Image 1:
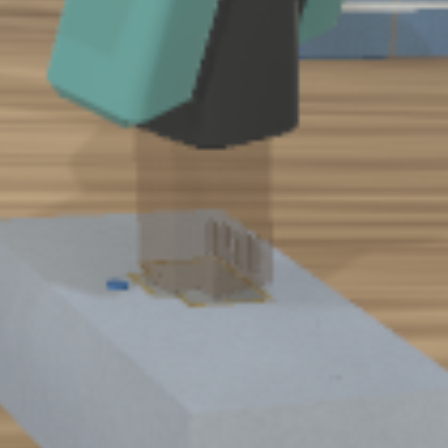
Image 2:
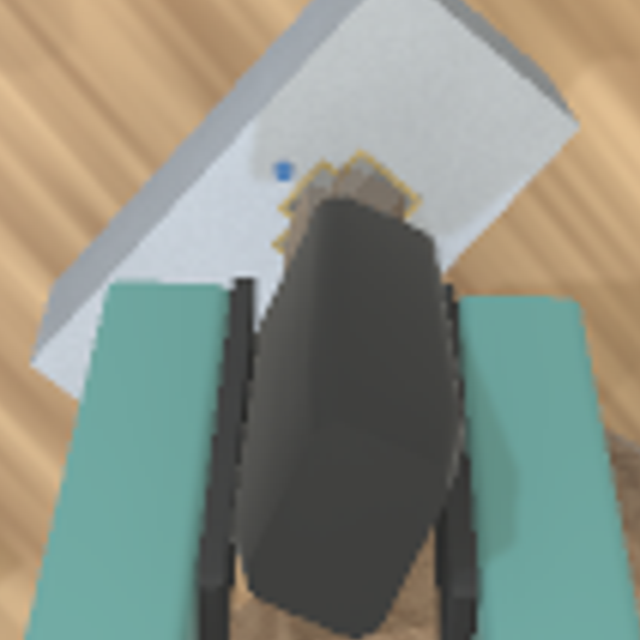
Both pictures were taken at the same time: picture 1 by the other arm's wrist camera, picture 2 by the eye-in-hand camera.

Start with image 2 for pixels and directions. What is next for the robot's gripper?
Tilt the grasped object's rear end 3.6° to the right and 3.4° further from the camera, pivoting on its tip. Roll it 16.7° clockwise, as seen from its rear end. Then slide it straight in.
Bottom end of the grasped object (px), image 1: (205, 275)
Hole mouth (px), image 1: (204, 281)
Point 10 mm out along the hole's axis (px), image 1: (210, 180)
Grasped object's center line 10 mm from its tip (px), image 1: (203, 174)
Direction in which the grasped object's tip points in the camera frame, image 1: [-0.05, 0.92, 0.40]
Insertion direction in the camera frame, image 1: [-0.12, 0.93, 0.34]
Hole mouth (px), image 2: (347, 222)
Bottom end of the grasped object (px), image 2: (347, 226)
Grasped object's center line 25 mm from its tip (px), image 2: (347, 341)
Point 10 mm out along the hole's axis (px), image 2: (354, 268)
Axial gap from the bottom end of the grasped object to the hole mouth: 0.6 mm
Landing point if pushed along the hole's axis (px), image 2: (347, 223)
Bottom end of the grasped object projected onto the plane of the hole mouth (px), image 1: (205, 281)
